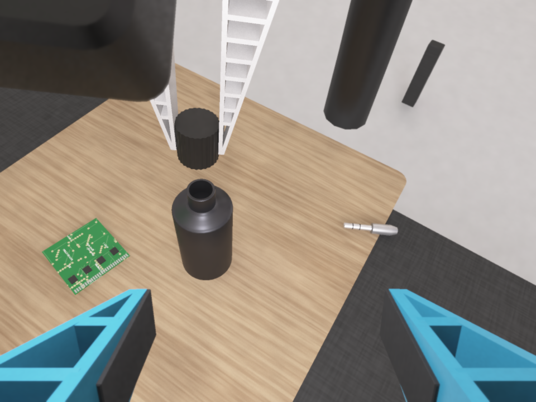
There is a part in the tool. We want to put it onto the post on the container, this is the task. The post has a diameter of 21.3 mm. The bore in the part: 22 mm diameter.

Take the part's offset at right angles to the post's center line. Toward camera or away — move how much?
5 mm toward the camera.
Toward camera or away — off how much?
5 mm away from the camera.
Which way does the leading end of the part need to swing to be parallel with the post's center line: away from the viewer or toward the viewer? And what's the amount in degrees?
0.5° toward
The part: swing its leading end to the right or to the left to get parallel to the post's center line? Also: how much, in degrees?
2.4° right
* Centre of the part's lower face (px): (198, 154)
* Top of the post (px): (200, 189)
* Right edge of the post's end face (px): (214, 188)
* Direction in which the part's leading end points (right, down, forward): [-0.13, 0.58, 0.80]
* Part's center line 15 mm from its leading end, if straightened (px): (196, 138)
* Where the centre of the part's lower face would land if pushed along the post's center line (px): (201, 184)
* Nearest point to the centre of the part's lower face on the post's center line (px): (198, 159)
